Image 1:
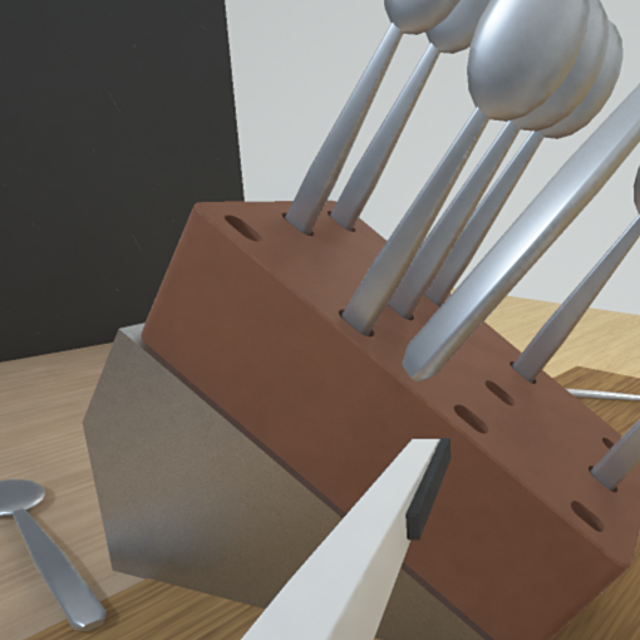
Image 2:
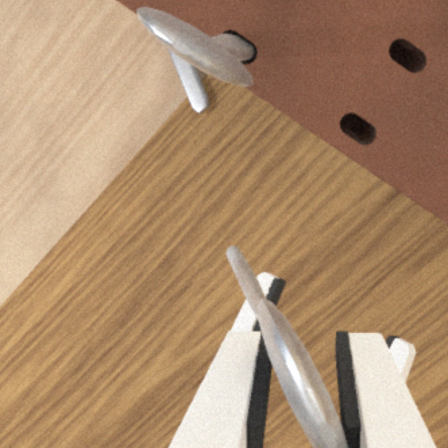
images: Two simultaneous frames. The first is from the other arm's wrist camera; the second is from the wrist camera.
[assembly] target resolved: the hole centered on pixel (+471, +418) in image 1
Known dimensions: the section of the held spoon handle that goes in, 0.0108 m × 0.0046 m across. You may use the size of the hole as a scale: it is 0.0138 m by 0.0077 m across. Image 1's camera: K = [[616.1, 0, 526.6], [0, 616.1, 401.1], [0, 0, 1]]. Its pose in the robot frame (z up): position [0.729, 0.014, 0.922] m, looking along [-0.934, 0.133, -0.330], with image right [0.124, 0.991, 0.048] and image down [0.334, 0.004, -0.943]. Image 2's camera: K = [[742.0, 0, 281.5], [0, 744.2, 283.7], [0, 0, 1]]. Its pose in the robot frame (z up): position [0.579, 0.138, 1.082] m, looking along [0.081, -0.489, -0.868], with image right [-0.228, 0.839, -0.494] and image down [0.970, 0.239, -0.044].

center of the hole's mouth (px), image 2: (358, 129)
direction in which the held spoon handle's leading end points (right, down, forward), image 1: [-0.67, 0.71, 0.23]
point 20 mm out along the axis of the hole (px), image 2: (362, 135)
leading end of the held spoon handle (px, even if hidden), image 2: (236, 259)
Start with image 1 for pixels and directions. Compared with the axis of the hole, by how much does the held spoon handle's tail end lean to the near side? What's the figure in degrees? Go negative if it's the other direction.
-11
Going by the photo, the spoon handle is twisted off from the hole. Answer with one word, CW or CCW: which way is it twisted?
CW
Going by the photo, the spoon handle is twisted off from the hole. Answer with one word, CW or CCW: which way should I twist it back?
CCW
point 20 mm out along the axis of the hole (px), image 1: (505, 374)
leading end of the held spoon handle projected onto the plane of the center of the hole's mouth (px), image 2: (244, 237)
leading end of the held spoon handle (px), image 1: (410, 372)
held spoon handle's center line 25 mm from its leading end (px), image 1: (483, 289)
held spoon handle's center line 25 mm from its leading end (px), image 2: (242, 272)
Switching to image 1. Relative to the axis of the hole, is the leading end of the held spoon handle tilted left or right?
left
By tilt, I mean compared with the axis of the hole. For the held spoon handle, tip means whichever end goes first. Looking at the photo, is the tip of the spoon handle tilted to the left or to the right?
To the left.
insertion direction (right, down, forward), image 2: [0.03, -0.30, 0.95]
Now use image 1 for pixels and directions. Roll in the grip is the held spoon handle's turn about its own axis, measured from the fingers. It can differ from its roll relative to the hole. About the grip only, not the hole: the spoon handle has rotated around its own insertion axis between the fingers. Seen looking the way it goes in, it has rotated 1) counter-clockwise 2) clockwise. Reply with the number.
1
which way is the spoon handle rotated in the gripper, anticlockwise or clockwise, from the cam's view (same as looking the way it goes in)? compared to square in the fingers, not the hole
anticlockwise
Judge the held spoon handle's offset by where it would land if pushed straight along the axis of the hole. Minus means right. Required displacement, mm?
-20.2 mm
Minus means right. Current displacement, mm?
20.2 mm
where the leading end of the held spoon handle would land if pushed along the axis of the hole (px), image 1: (350, 460)
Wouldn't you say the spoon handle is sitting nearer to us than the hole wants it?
Yes
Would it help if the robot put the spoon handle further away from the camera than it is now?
Yes
